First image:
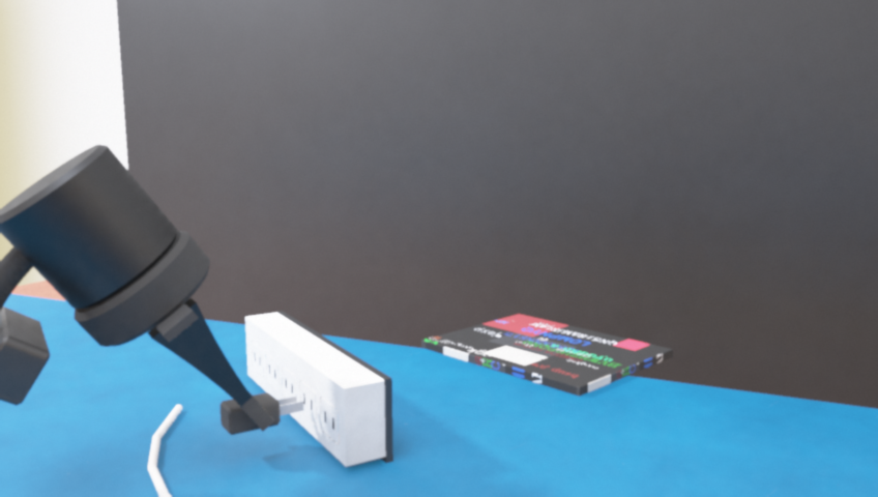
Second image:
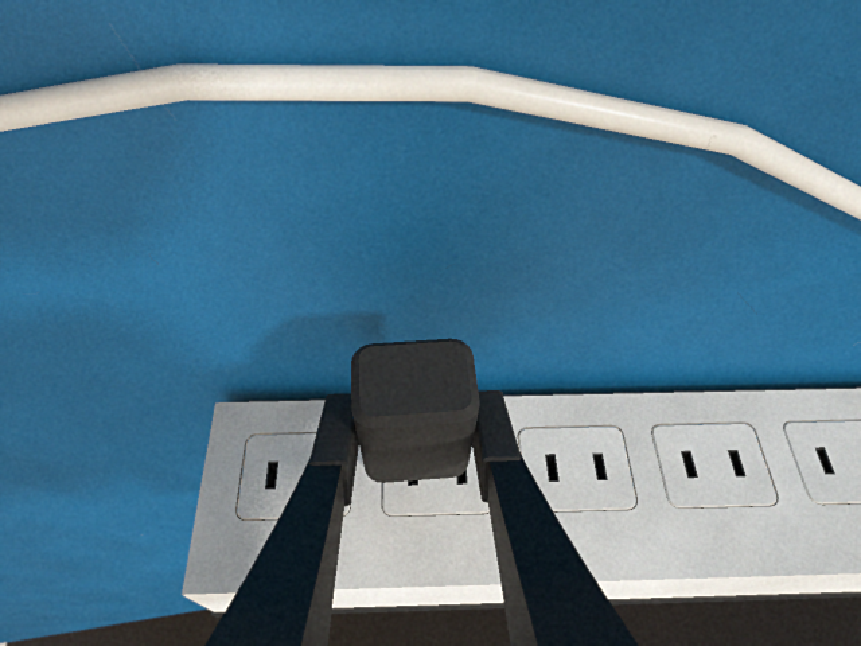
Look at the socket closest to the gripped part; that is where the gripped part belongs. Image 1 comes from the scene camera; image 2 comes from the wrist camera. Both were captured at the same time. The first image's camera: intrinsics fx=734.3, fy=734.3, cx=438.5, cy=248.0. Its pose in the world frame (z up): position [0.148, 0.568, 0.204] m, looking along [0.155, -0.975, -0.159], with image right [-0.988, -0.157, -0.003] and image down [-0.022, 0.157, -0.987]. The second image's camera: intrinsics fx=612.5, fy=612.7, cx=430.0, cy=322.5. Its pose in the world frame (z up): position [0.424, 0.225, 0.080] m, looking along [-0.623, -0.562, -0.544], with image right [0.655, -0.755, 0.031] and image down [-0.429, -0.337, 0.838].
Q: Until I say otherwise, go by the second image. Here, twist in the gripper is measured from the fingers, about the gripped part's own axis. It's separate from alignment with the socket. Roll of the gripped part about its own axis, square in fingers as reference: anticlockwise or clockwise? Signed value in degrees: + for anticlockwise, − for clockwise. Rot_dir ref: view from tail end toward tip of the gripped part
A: +2.9
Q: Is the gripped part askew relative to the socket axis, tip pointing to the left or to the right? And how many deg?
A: 0.0 degrees
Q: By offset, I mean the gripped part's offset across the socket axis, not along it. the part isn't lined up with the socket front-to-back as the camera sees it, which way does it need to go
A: back, away from the camera
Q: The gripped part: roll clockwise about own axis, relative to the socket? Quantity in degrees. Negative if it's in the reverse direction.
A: -2.9
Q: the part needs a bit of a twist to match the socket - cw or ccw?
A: cw
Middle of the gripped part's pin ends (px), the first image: x=300, y=403
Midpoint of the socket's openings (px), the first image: x=307, y=402
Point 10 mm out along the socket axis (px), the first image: x=293, y=404
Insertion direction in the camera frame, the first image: [0.86, -0.08, 0.51]
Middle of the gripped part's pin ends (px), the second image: x=415, y=471
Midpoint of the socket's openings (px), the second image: x=437, y=470
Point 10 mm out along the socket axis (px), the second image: x=438, y=456
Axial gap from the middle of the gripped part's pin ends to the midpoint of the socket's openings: 7.4 mm
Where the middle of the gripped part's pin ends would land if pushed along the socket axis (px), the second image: x=416, y=480
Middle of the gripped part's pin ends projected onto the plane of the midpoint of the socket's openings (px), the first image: x=310, y=400
